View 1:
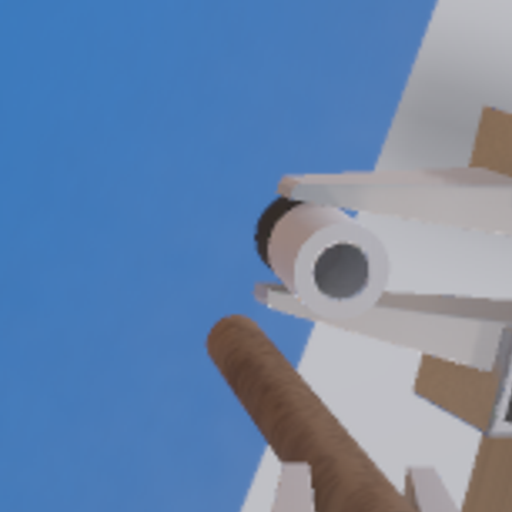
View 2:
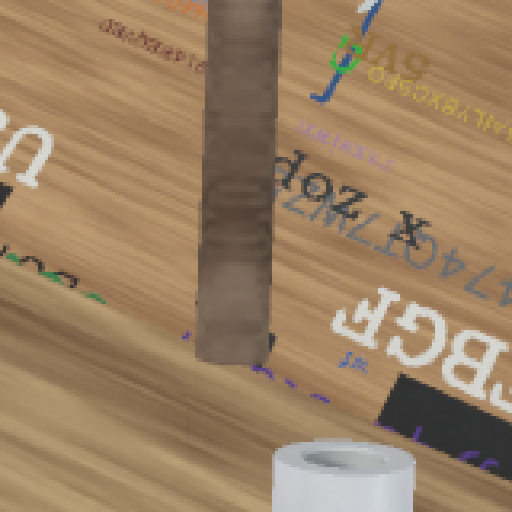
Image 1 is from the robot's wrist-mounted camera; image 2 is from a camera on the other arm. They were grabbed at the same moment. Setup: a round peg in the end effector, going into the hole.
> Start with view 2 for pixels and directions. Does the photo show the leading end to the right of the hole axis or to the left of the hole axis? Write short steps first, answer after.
Leading end at (231, 358), hole at (344, 456)
Gap along the axis ≈ 6.6 mm
Pushed straight in, it lands at (229, 420)
Its miss has a component of 116.8 px left
Scale that way ≈ 10.23 px/mm
Offset = 116.8 / 10.23 = 11.4 mm
So: left
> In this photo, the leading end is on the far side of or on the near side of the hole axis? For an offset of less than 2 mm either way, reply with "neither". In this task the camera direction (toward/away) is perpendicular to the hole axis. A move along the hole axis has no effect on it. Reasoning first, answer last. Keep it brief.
View 2: leading end at (231, 358), hole at (344, 456)
View 1: leading end at (234, 342), hole at (341, 271)
Let g be the gap along the axis, d the offset away from view 2's camera, and s the offset to the right in view 2
s ≈ -11.4 mm
In view 2 it looks 9.4 mm out along the axis: 0.97 g + 0.25 d + 0.01 s = 9.4
In view 1 it looks -4.5 mm out along the axis: 0.35 g - 0.86 d - 0.37 s = -4.5
Solving: g = 6.5 mm, d = 12.8 mm
So: far side
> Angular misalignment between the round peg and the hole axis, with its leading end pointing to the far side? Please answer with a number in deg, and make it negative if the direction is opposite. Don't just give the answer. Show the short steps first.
If it were straight, the round peg would be seen about 79° from end-on
It's seen about 79° from end-on
Its back end leans 79 - 79 = 0°
So: 0
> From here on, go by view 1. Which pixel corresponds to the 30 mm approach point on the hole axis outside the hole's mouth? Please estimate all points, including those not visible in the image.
(413, 331)
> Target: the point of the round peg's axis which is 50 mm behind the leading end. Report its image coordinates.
(341, 483)
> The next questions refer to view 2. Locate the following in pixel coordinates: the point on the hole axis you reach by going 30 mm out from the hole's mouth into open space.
(359, 135)
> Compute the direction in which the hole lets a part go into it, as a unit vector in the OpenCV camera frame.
[-0.04, 1.00, 0.04]
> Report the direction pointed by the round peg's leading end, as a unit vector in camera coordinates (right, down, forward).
[-0.04, 1.00, 0.04]
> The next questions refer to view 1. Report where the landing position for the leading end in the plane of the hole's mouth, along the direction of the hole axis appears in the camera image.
(224, 329)
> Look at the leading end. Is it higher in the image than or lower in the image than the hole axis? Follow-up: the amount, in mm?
lower, 6.9 mm
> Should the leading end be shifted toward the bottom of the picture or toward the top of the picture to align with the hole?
up
